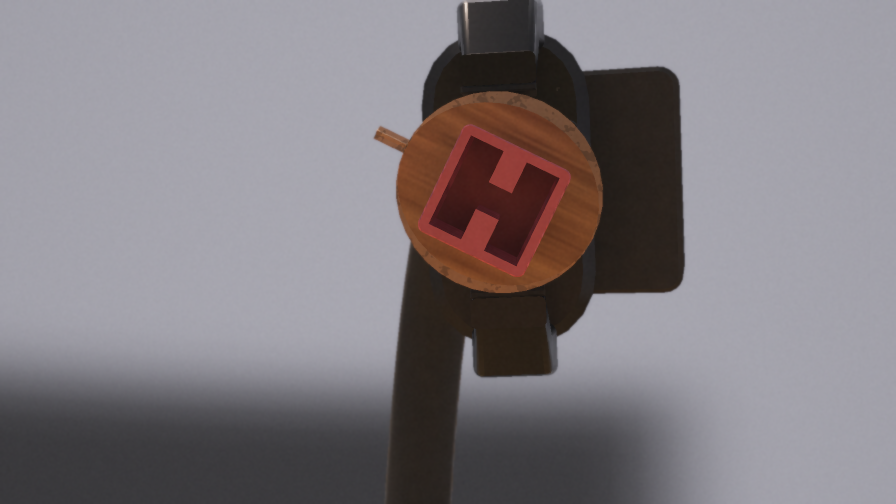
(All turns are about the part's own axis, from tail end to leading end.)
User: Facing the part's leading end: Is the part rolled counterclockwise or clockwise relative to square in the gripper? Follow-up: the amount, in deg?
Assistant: Clockwise, 28.5 degrees
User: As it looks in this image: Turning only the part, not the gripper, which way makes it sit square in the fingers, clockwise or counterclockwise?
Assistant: Counterclockwise
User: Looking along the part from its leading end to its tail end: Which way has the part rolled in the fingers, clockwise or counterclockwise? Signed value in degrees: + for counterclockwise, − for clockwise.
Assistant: -28.5
